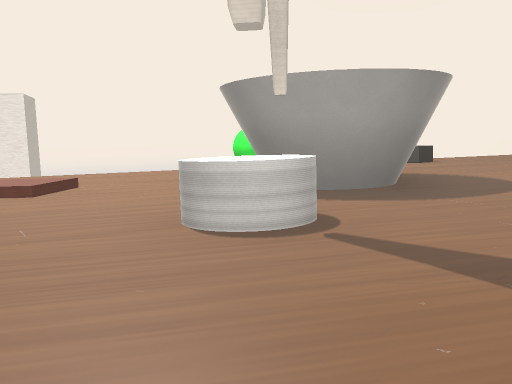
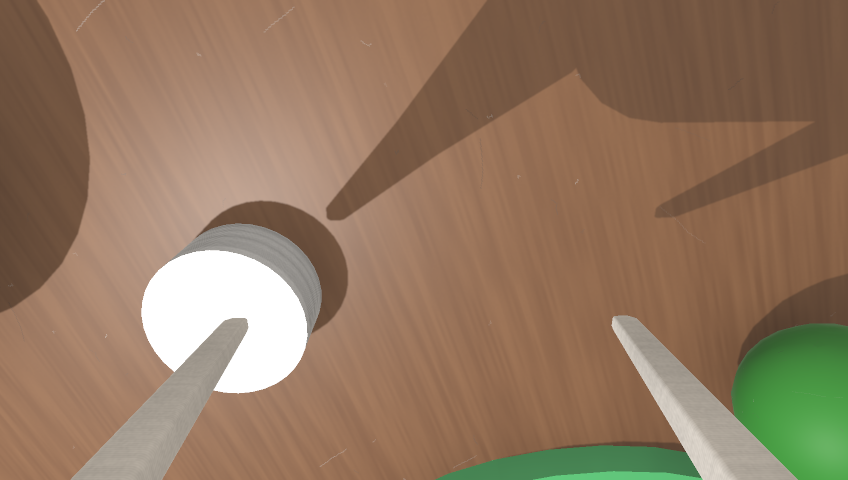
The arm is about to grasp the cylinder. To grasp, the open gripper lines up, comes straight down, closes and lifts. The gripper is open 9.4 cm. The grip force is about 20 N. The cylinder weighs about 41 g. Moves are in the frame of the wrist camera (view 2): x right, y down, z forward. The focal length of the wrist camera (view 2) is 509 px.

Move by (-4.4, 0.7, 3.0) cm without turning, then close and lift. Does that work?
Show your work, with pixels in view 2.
Open fingertips: (144, 331) and (439, 329)
Their height above the table: 1.8 cm
Way in: clear.
The fingers overlap it by 0.4 cm from their tips.
Width at the pads: 4.9 cm
Once gripped, the pads press on it about 10° from head-on.
Weight: about 41 g
Center of mass: (237, 307), 0.5 cm horizontally from the middle of where it's gripped
The pads can hold that.
Answer: Yes
